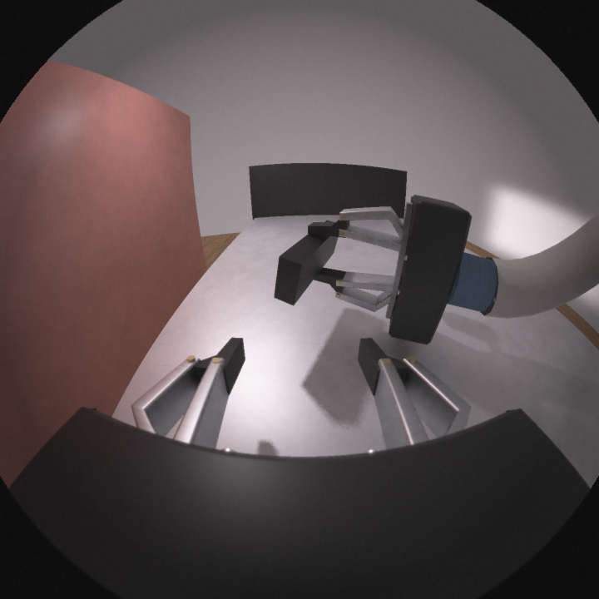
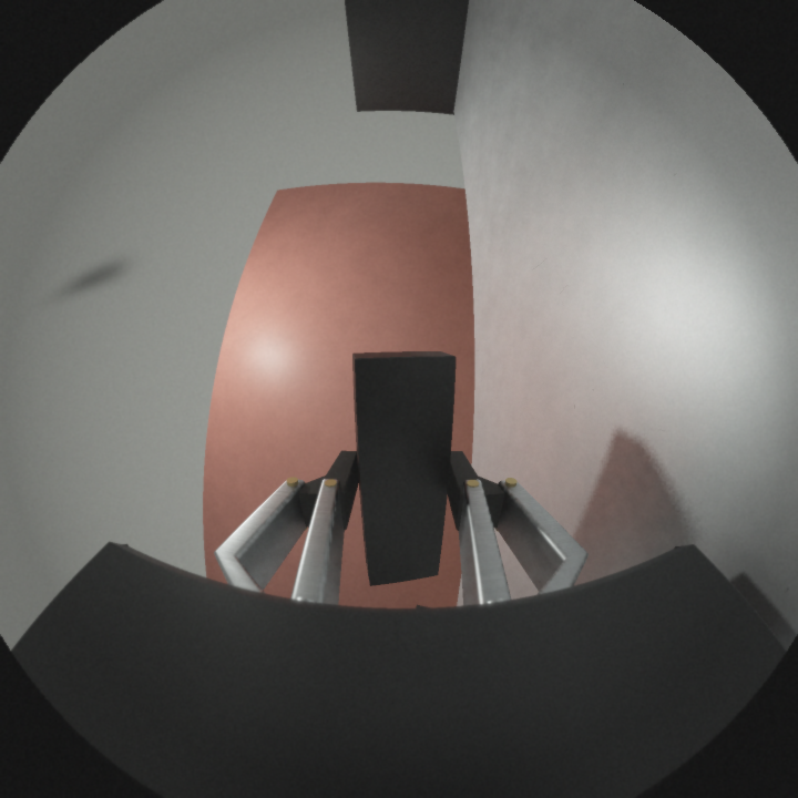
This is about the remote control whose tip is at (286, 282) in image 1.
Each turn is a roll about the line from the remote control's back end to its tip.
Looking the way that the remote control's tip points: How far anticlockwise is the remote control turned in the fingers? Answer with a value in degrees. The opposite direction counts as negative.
12
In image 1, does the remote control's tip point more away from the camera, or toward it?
toward
